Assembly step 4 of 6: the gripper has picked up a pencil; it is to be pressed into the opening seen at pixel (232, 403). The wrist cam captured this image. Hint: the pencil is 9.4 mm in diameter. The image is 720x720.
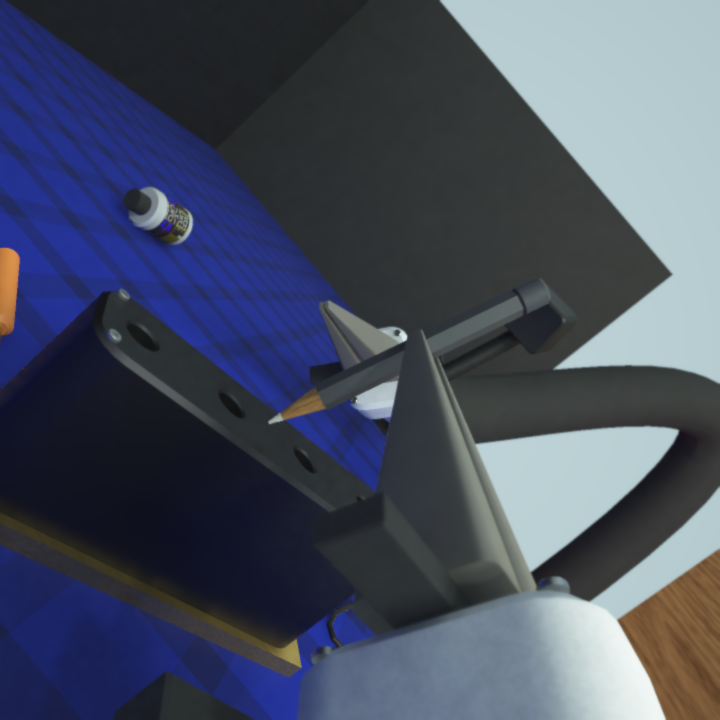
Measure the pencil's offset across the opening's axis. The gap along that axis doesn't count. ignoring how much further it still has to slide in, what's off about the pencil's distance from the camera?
it's too far
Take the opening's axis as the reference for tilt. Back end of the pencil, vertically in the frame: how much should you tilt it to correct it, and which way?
15°, up
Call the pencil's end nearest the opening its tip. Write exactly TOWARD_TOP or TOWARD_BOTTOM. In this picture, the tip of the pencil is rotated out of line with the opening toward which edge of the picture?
TOWARD_TOP
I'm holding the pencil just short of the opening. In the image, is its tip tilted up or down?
Up
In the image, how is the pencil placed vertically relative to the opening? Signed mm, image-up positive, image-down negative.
-12 mm
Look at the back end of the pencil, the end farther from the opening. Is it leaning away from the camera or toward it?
Away
